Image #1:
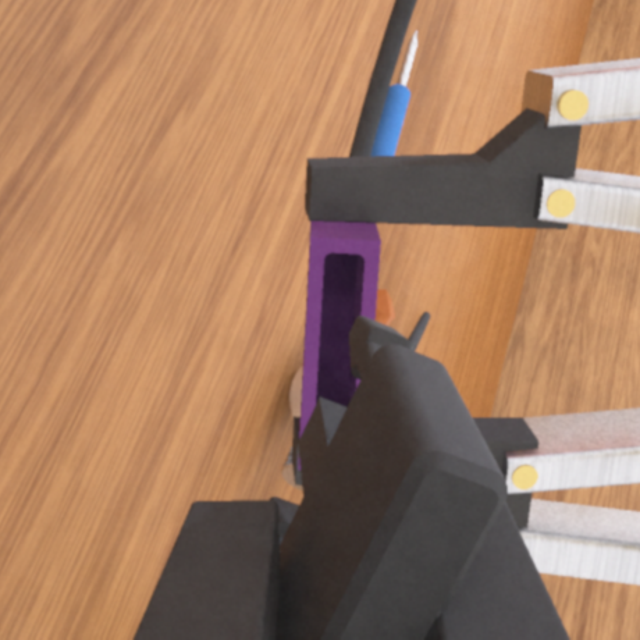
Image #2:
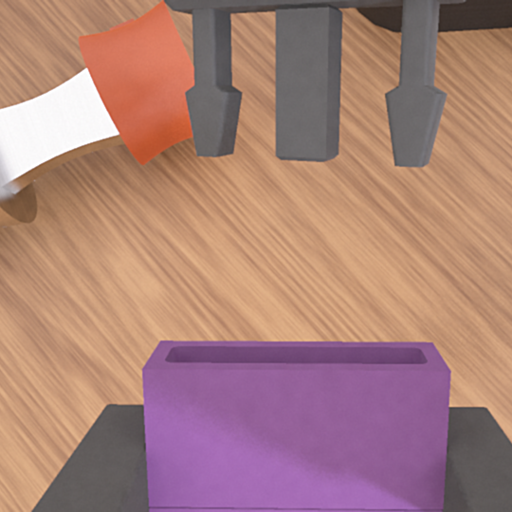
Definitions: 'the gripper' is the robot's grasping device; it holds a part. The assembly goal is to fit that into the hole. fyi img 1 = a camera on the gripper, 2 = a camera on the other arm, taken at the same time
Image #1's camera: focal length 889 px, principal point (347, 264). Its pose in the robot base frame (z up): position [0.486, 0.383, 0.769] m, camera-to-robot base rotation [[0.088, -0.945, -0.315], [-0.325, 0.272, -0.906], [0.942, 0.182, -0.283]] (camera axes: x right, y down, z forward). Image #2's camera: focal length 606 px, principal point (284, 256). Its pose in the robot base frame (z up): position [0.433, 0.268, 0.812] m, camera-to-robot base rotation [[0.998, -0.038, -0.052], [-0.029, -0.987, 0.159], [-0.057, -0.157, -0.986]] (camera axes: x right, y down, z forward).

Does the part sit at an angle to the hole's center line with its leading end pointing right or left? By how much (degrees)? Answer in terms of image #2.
0.4 degrees left
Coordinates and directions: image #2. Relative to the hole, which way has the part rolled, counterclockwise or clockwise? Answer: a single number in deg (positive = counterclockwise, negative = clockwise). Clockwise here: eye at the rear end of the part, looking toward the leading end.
-21.2
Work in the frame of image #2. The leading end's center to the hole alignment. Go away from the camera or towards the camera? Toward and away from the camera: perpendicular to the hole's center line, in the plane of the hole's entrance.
Towards
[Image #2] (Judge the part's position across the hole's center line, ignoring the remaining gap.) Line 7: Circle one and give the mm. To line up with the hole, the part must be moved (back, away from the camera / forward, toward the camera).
Forward, toward the camera, 2 mm
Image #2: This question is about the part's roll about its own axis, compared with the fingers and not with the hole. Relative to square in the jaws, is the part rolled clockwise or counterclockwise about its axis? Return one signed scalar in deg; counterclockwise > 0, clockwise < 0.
-25.6
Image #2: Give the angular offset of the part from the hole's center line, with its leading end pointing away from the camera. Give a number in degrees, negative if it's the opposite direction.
3.7
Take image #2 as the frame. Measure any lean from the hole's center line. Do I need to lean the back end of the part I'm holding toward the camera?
No.
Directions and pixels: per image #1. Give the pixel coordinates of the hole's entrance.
(338, 359)
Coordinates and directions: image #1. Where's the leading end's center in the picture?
(327, 425)
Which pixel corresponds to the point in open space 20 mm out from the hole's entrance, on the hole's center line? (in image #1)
(341, 419)
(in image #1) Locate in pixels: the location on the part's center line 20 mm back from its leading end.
(342, 513)
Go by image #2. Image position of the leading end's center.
(307, 159)
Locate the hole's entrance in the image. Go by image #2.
(295, 354)
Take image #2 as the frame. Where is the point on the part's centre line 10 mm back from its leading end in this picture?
(308, 74)
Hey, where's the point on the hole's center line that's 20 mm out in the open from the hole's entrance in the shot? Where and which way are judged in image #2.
(296, 198)
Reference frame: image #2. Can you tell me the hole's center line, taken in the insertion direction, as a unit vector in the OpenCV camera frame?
[0.00, 0.98, 0.20]
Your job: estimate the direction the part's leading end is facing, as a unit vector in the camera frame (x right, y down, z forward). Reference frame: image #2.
[0.00, 0.96, 0.27]
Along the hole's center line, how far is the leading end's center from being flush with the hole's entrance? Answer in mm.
25 mm
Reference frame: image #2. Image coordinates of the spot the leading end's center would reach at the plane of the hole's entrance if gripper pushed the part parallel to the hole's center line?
(306, 349)
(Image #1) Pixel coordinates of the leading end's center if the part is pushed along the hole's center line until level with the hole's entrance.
(325, 350)
